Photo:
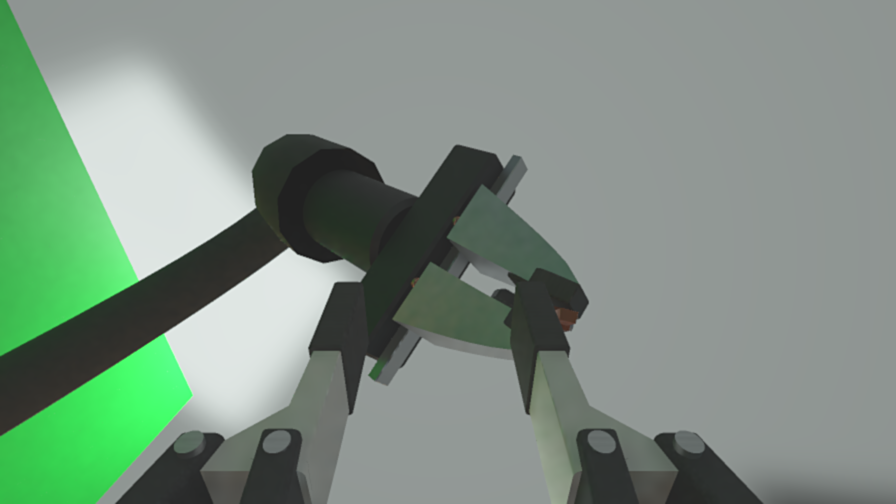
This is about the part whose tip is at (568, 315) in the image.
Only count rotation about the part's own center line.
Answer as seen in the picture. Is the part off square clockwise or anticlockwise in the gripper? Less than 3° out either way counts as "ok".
anticlockwise
